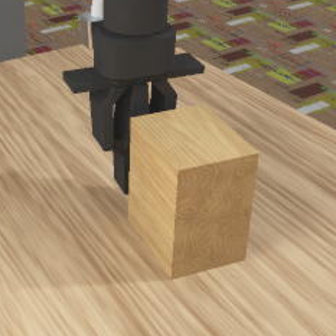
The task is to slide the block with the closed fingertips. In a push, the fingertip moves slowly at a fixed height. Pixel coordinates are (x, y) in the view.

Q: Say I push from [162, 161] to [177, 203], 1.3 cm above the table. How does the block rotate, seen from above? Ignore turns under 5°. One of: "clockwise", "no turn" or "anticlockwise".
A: no turn
